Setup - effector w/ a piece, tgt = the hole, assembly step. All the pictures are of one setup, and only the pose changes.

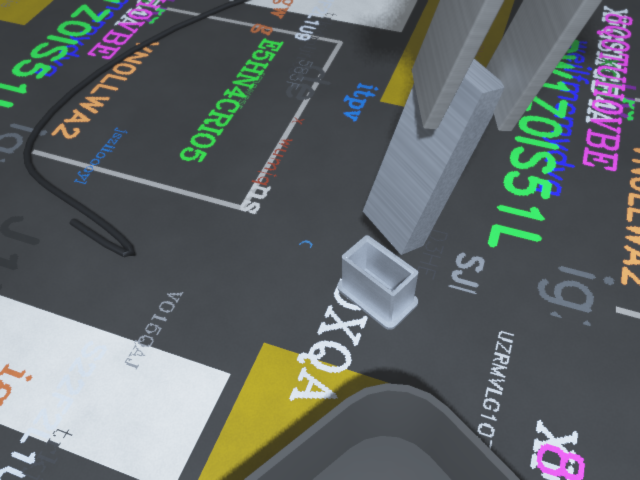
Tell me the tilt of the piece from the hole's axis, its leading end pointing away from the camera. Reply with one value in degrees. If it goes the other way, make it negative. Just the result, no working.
-6.6

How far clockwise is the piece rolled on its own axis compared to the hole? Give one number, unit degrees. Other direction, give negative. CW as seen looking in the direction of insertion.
10.8

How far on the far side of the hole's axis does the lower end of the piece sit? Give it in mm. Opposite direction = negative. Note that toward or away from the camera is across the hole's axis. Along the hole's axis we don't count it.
-1.1

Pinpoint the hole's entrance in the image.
(379, 264)

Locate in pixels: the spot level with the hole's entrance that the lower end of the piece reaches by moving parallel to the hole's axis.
(388, 267)

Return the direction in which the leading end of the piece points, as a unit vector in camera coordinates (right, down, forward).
[-0.23, 0.66, 0.71]

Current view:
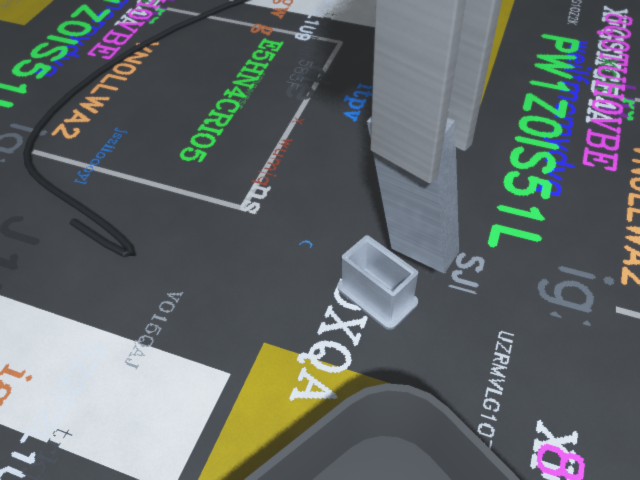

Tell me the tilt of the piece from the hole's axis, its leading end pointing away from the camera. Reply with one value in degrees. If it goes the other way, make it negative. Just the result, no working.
5.1

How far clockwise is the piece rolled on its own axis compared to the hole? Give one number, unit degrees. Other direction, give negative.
-7.9

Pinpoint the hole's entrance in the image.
(379, 264)

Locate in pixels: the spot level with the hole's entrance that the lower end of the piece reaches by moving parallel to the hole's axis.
(421, 268)

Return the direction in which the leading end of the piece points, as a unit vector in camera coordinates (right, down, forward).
[0.19, 0.56, 0.81]

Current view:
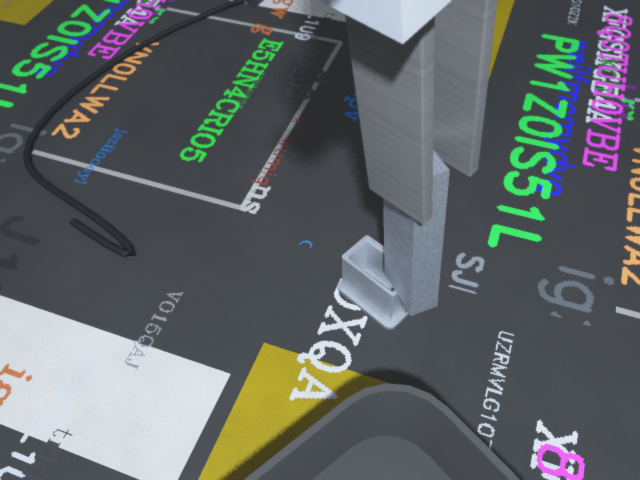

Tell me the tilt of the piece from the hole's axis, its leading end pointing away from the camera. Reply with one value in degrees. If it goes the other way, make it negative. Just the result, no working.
-2.4

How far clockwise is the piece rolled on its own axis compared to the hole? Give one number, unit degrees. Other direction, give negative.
24.6

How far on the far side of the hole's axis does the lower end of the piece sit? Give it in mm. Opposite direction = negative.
-11.0

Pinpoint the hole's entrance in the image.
(379, 264)

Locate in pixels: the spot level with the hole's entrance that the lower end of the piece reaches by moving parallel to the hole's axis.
(409, 290)

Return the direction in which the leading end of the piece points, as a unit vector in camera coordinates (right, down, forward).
[0.08, 0.66, 0.75]

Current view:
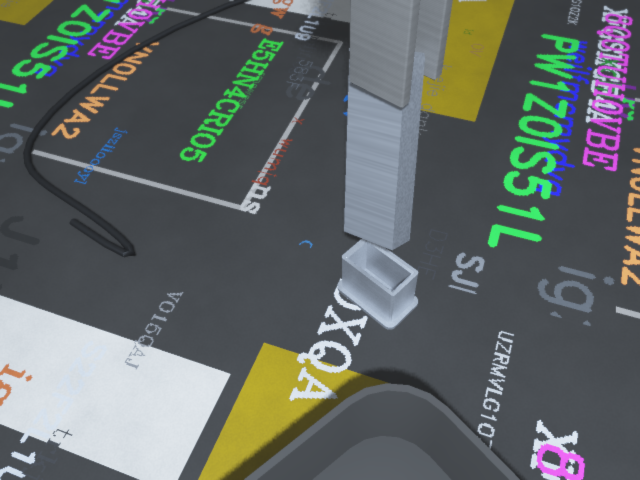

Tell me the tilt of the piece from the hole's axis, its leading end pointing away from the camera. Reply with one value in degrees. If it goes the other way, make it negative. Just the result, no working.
-25.0

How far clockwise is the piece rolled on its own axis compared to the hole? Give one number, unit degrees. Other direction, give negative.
-2.7

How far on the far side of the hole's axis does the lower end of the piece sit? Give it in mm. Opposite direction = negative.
2.3

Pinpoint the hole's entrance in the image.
(379, 264)

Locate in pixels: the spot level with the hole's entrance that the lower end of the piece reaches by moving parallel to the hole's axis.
(374, 259)

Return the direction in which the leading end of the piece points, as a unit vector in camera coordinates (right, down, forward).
[-0.01, 0.89, 0.45]

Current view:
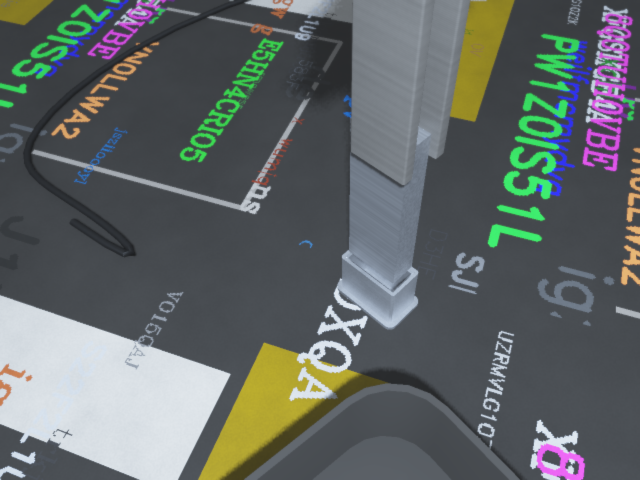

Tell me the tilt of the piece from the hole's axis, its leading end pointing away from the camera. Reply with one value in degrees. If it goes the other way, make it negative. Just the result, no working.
0.0

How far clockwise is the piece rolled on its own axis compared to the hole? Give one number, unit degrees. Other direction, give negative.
0.0

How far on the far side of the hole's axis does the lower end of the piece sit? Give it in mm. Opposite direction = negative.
0.0

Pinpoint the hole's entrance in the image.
(379, 264)

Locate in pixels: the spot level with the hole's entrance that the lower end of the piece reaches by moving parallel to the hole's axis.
(379, 264)

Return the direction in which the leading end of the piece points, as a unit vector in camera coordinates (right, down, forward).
[0.02, 0.62, 0.79]

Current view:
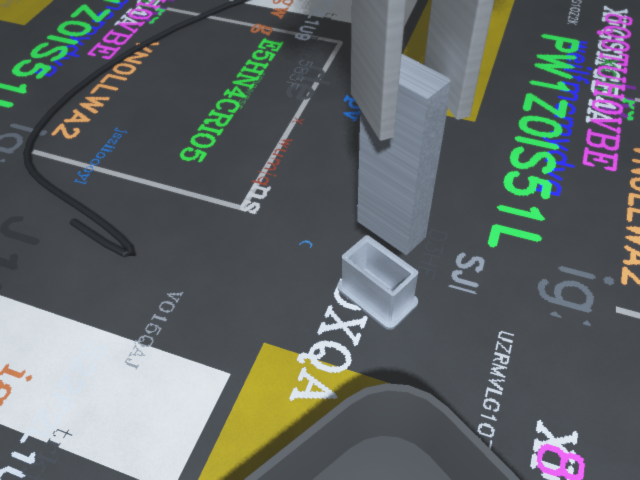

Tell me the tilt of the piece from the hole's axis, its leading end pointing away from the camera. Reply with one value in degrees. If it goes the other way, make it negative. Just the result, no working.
0.0

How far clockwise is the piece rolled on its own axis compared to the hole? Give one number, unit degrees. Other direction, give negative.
-0.8

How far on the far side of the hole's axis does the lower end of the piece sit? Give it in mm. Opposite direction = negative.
-2.6

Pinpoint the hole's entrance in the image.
(379, 264)

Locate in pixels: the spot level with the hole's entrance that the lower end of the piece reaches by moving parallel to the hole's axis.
(387, 270)

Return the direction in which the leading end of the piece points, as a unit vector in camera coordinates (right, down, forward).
[0.02, 0.62, 0.79]

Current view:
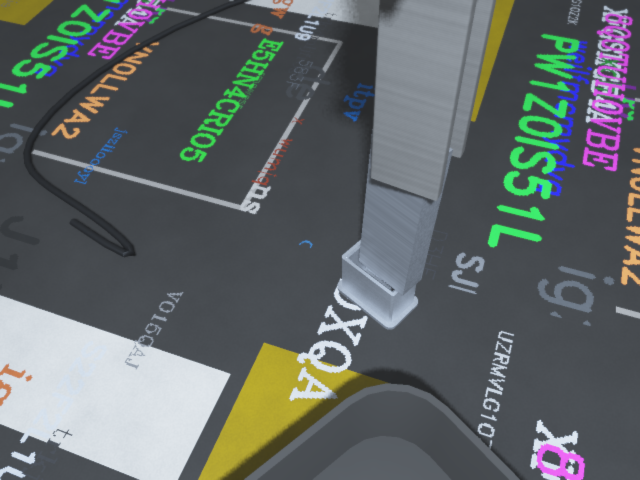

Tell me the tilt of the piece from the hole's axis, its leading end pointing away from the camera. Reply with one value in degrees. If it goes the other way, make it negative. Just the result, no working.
-0.5

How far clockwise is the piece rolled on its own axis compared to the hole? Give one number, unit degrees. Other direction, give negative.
1.1

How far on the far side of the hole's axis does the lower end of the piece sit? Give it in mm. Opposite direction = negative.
-3.4

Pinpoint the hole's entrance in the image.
(379, 264)

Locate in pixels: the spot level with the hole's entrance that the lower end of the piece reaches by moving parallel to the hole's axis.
(389, 271)

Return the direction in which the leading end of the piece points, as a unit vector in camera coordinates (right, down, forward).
[-0.02, 0.62, 0.78]

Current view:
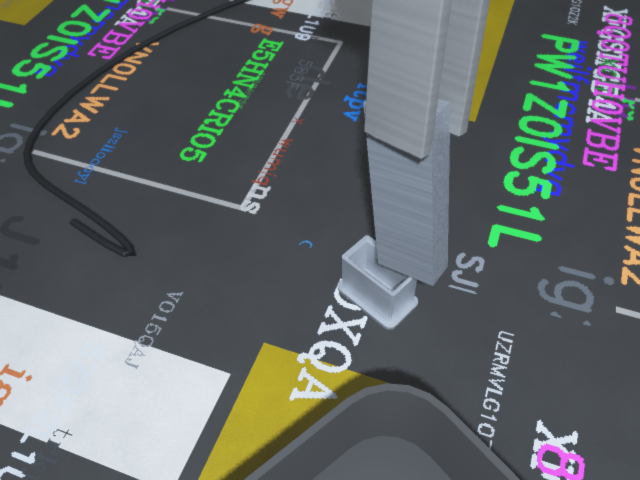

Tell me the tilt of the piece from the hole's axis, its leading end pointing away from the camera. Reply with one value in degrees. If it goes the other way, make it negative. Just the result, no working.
-7.7

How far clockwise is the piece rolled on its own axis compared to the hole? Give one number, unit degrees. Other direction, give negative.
-9.0

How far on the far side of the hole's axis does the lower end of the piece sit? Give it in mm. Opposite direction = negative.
-9.2

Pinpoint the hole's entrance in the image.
(379, 264)

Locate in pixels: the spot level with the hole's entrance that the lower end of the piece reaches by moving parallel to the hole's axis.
(409, 286)

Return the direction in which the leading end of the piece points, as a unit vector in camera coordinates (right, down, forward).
[0.12, 0.73, 0.68]
